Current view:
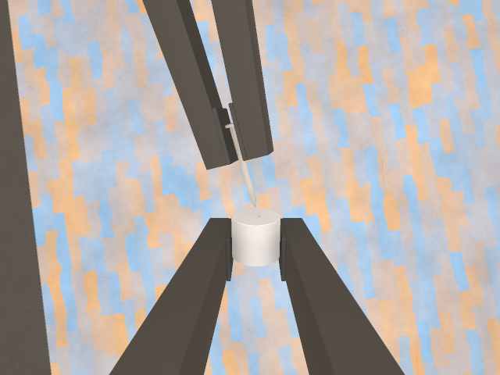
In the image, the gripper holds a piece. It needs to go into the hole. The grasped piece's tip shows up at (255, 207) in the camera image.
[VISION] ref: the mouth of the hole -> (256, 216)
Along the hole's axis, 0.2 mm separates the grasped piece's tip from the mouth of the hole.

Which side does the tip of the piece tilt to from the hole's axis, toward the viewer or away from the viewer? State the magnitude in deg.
Toward, 1°
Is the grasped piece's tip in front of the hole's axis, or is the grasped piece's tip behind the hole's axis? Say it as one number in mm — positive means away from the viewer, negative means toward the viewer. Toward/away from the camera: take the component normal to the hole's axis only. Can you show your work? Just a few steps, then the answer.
Tip at (255, 207), hole at (256, 216)
Gap along the axis ≈ 0.2 mm
Pushed straight in, it lands at (255, 207)
Its miss has a component of 8.7 px away from the viewer
Scale that way ≈ 0.9 px/mm
Offset = 8.7 / 0.9 = 9.7 mm
=> 9.7
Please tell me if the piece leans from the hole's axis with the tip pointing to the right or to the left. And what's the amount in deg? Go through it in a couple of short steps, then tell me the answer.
Tip at (255, 207)
30 mm back along its center line: (234, 134)
If it were straight, that would be at (255, 131)
The difference has a component of 20.9 px to the left
At about 2.65 px/mm, that's 20.9 / 2.65 = 7.9 mm
Its tail end leans asin(7.9 / 30) = 15° that way, so its tip points to the right
=> Right, 15°
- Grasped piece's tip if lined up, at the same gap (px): (256, 215)
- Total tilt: 15°
